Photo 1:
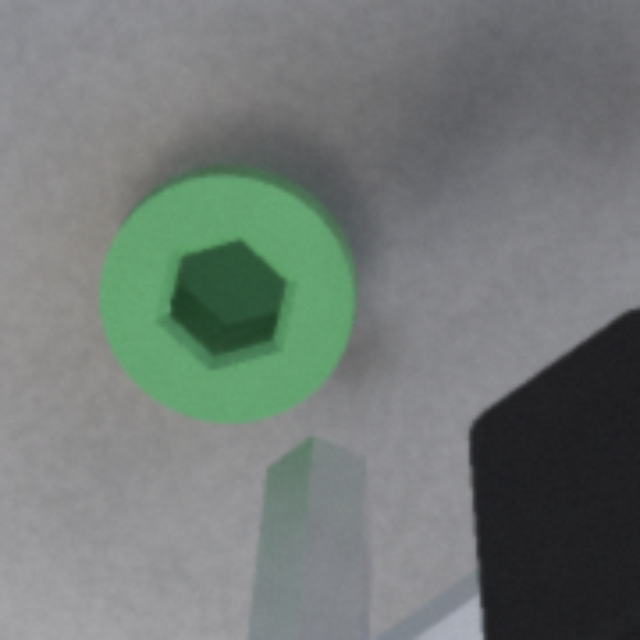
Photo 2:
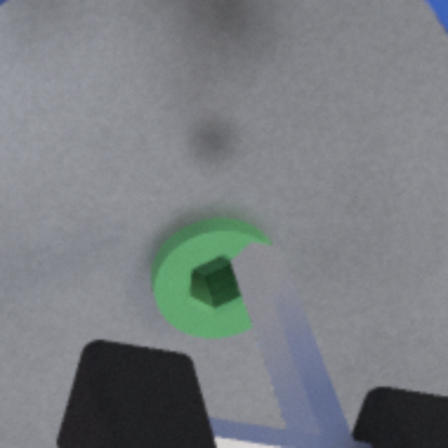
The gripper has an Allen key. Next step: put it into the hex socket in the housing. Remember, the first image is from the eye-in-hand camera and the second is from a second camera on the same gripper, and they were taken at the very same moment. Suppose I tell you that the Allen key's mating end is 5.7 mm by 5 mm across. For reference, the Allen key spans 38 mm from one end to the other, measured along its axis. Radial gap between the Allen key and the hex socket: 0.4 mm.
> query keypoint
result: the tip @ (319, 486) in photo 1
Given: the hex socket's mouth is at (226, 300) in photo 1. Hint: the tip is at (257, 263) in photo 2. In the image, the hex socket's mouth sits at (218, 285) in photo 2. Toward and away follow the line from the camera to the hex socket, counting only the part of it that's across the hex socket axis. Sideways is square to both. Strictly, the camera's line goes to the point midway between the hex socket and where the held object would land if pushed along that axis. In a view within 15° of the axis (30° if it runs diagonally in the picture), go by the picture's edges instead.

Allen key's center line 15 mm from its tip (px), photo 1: (312, 593)
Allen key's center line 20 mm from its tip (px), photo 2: (297, 373)
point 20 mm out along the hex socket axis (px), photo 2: (255, 398)
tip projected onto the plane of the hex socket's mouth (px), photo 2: (239, 212)
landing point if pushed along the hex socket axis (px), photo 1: (333, 430)
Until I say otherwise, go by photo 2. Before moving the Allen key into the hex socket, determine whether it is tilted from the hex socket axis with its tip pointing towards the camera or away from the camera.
away
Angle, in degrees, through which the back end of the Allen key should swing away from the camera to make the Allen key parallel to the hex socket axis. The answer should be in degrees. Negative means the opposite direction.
3
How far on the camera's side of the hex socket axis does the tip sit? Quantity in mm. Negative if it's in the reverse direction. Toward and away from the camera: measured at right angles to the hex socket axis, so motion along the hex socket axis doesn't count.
7.9
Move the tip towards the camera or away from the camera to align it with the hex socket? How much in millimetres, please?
7.9 mm away
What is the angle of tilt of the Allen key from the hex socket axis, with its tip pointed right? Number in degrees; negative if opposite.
0
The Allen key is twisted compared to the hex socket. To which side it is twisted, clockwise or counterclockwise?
Counterclockwise
